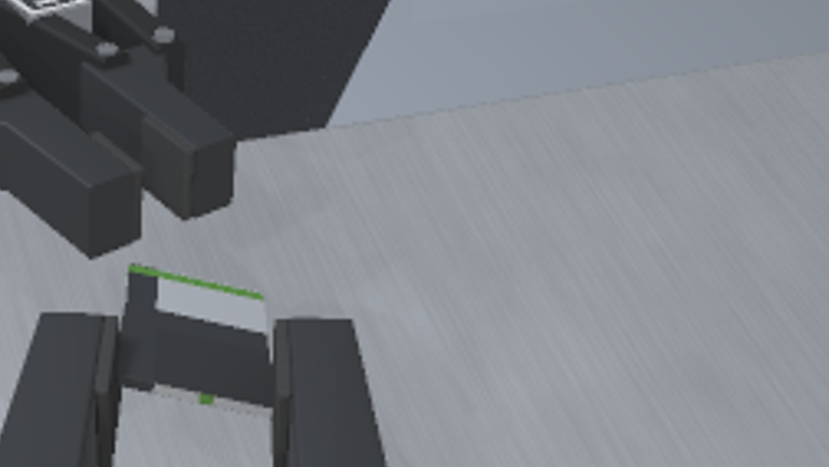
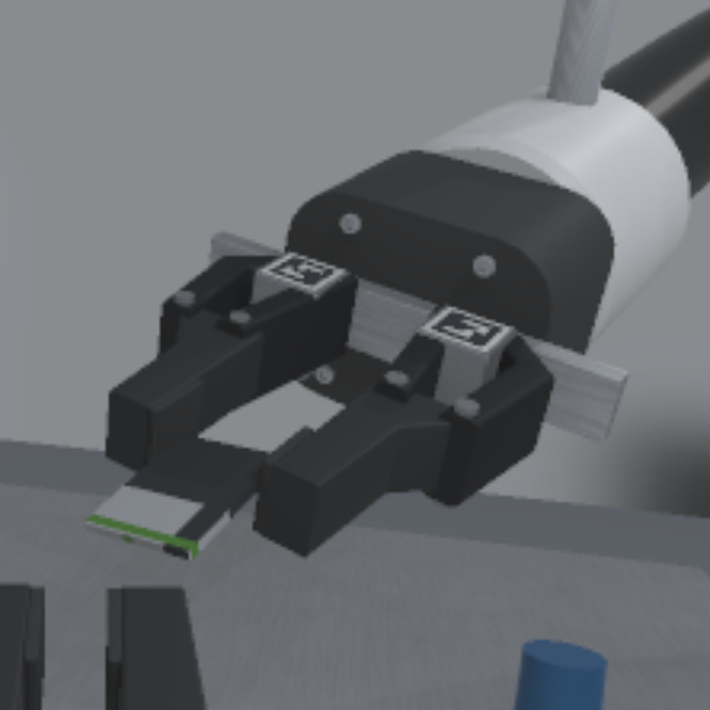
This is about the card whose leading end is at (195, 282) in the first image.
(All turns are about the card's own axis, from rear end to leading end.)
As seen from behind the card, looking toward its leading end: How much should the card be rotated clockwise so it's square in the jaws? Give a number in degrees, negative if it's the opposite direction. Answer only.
-14.3

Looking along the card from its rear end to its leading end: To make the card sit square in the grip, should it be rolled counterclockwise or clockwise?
counterclockwise

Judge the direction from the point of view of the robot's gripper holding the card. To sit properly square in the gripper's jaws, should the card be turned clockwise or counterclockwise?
counterclockwise
